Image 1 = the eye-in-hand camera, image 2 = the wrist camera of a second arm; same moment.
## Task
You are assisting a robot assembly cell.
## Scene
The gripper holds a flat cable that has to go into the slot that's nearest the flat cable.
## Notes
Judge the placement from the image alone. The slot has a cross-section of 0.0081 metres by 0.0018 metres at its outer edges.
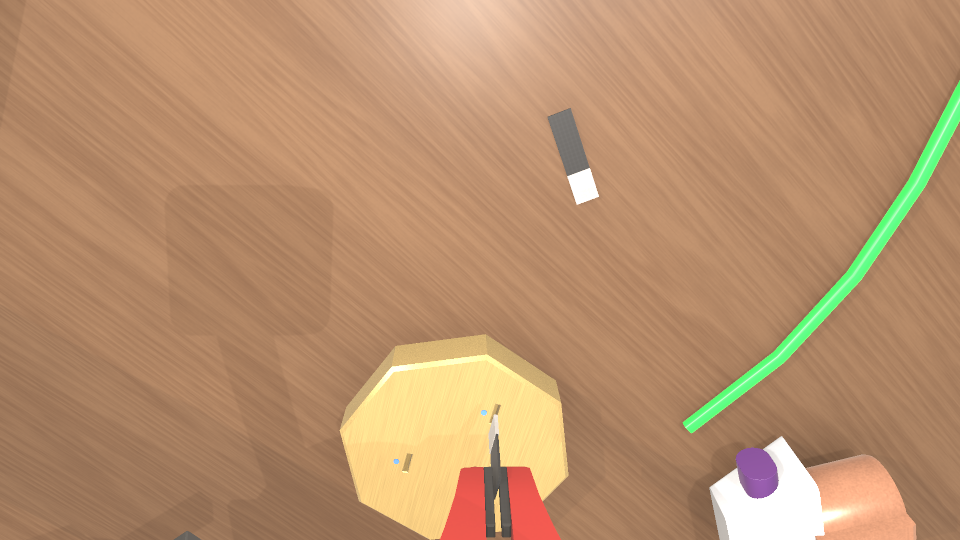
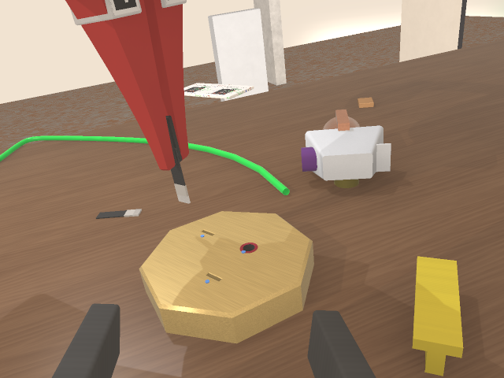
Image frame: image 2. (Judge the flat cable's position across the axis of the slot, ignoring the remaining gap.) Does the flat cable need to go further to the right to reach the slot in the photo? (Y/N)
Y
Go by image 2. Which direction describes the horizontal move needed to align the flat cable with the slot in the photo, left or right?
Right
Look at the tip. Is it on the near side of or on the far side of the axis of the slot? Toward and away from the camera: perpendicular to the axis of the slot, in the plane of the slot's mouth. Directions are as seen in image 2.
Far side
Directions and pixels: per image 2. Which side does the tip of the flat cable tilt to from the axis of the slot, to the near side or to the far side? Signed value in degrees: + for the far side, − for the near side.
-1
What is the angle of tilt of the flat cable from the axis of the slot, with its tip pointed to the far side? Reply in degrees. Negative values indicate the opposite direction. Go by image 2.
-1
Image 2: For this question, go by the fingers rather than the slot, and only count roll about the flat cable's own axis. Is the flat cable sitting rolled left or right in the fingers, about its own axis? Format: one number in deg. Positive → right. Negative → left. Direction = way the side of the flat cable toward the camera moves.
-13
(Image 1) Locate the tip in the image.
(493, 424)
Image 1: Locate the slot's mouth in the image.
(495, 414)
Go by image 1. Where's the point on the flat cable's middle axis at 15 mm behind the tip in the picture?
(494, 454)
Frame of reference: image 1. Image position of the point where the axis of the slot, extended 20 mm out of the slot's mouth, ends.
(498, 452)
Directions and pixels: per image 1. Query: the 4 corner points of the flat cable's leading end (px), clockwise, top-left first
(493, 414), (497, 415), (492, 434), (488, 434)
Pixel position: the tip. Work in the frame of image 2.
(184, 201)
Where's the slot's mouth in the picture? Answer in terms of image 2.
(207, 232)
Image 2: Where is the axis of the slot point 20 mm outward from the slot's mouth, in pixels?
(201, 198)
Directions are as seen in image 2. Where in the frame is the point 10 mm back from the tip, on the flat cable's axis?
(179, 184)
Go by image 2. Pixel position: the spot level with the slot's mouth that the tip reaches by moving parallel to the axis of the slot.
(191, 231)
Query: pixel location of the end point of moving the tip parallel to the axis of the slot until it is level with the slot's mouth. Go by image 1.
(490, 391)
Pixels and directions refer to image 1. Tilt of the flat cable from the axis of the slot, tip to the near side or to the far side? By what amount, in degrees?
2° to the far side
